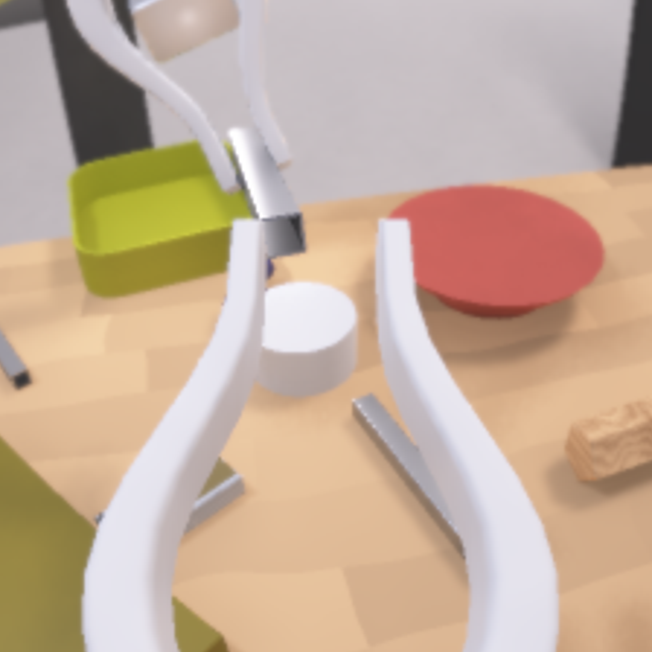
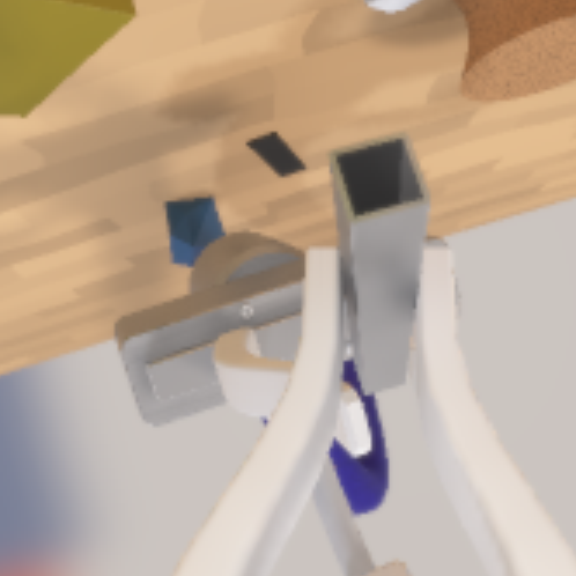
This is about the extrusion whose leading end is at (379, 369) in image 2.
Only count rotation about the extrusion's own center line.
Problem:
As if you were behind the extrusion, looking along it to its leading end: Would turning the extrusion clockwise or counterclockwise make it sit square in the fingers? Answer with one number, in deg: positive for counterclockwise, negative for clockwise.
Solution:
-17
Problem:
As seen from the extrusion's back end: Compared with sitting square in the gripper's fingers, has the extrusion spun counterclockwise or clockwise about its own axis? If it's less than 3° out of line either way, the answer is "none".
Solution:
counterclockwise
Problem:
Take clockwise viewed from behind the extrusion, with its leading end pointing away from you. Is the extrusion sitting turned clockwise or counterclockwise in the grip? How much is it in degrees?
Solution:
counterclockwise, 17°
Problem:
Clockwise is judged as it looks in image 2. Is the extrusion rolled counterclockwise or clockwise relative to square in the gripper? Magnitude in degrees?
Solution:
counterclockwise, 17°
